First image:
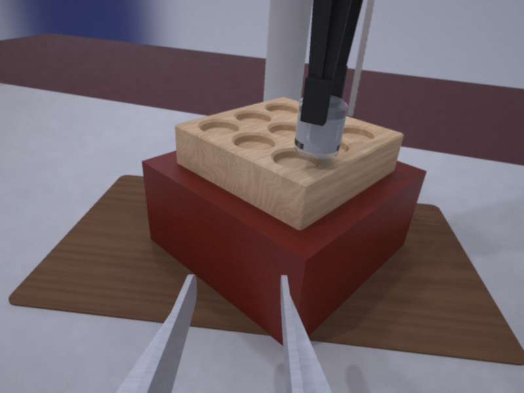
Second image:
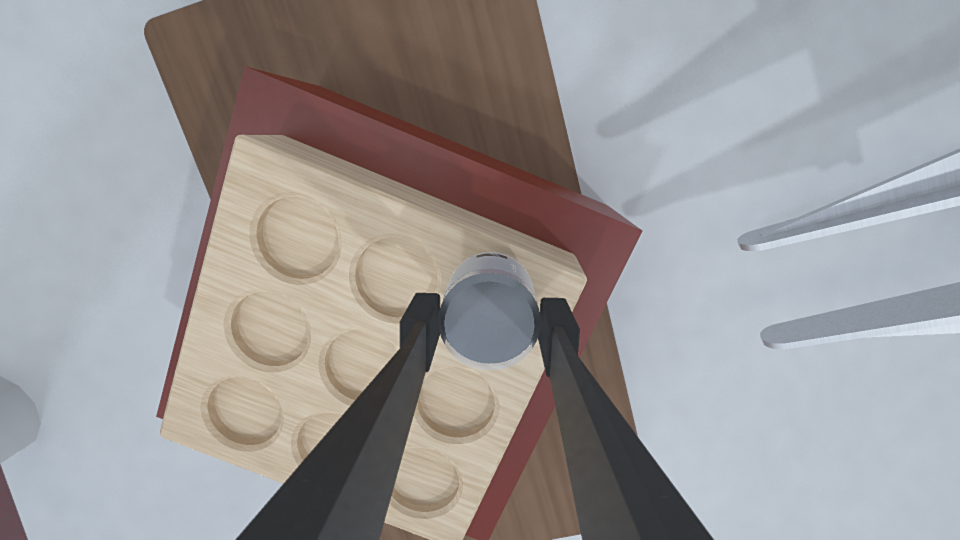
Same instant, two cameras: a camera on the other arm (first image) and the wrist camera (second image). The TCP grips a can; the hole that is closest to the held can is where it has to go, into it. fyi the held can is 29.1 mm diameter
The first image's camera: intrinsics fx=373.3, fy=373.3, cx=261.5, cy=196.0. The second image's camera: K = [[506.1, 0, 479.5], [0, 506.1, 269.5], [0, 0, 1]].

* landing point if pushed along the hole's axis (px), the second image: (491, 286)
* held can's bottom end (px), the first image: (315, 151)
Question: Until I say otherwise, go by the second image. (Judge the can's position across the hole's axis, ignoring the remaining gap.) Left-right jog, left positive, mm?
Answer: -2 mm
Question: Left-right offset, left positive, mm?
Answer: 2 mm
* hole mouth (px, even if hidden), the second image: (492, 318)
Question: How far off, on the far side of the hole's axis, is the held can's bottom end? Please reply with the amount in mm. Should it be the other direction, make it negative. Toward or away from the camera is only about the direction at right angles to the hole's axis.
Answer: -12
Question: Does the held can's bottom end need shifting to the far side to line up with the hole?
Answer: yes
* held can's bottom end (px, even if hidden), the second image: (490, 292)
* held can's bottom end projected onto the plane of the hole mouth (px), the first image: (314, 161)
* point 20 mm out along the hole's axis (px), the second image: (490, 340)
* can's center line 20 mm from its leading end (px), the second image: (489, 310)
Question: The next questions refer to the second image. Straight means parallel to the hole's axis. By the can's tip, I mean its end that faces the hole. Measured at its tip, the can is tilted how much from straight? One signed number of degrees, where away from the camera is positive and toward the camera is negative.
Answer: +1.6°
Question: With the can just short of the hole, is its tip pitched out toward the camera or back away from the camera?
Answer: Back away from the camera
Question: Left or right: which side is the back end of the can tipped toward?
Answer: Right
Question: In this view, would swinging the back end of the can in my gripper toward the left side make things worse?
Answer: No
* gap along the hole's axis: 7 mm
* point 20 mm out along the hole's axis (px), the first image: (299, 129)
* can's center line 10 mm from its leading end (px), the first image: (318, 136)
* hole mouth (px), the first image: (296, 157)
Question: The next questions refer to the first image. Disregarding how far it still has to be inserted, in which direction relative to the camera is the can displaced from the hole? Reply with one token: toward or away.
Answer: toward
